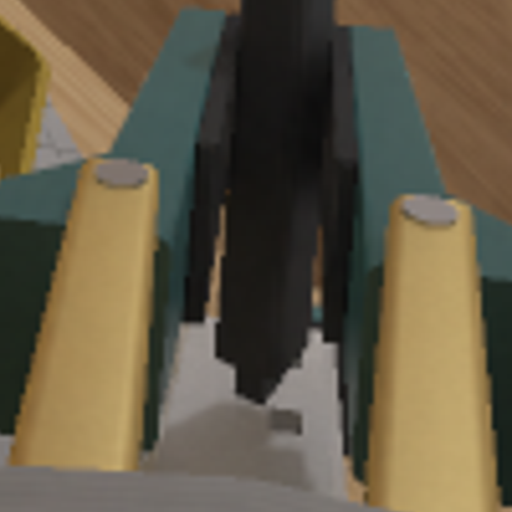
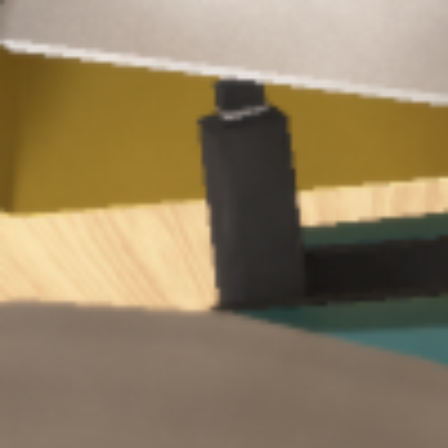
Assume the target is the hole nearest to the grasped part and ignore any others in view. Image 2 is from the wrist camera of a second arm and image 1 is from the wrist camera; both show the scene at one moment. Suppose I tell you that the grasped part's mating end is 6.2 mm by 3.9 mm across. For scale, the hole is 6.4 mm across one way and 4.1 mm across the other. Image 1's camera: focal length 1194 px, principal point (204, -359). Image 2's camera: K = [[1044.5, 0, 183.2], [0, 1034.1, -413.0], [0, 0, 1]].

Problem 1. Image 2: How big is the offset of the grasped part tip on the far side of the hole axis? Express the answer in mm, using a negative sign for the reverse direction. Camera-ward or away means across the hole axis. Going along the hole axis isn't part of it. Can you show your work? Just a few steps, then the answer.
Image 2: tip at (238, 80), hole at (243, 66)
Image 1: tip at (259, 387), hole at (285, 420)
Let g be the gap along the axis, d the offset away from image 2's camera, and s the offset to the right in image 2
s ≈ -0.6 mm
In image 2 it looks 1.9 mm out along the axis: 0.96 g - 0.28 d = 1.9
In image 1 it looks -3.5 mm across the axis (right is positive): -1.0 d + 0.02 s = -3.5
Solving: g = 3.0 mm, d = 3.5 mm
Answer: 3.5
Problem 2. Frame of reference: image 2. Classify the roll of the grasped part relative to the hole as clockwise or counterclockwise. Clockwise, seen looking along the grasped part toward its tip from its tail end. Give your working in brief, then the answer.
Across its tip, its midline runs from (217, 85) to (258, 76)
Matched to the hole, that would run from (216, 82) to (259, 78)
So it's rolled about 23° clockwise
Answer: Clockwise
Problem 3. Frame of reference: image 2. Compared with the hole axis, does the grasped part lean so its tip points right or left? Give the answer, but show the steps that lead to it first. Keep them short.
Tip at (238, 80)
20 mm back along its center line: (255, 231)
If it were straight, that would be at (225, 231)
The difference has a component of 30.2 px right
At about 7.29 px/mm, that's 30.2 / 7.29 = 4.1 mm
Its tail end leans asin(4.1 / 20) = 12° that way, so its tip points left
Answer: Left
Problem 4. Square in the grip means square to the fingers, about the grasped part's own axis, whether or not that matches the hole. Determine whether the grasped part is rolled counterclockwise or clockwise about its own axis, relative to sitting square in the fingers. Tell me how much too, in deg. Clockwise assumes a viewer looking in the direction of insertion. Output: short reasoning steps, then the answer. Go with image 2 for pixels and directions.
Across its tip, its midline runs from (217, 85) to (258, 76)
Square in the fingers, that would run from (216, 82) to (259, 78)
So it's rolled about 23° clockwise
Answer: 23° clockwise
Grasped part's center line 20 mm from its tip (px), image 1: (271, 228)
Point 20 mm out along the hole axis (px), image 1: (299, 245)
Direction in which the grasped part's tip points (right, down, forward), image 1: [-0.08, 1.00, 0.02]
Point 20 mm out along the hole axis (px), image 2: (231, 220)
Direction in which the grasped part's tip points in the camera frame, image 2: [-0.11, -0.98, 0.15]
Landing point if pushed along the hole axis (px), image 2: (240, 58)
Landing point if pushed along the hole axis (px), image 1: (256, 414)
